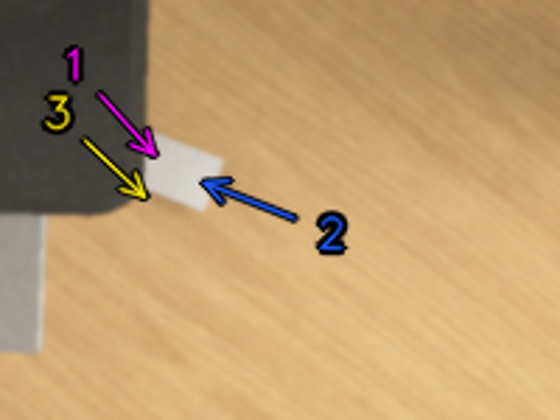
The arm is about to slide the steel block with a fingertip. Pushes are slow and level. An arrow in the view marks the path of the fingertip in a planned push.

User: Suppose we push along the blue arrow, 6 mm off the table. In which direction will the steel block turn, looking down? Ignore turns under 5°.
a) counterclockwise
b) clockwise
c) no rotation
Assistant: c

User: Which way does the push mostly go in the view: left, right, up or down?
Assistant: left

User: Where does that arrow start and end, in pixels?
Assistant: From (294, 218) to (204, 183)
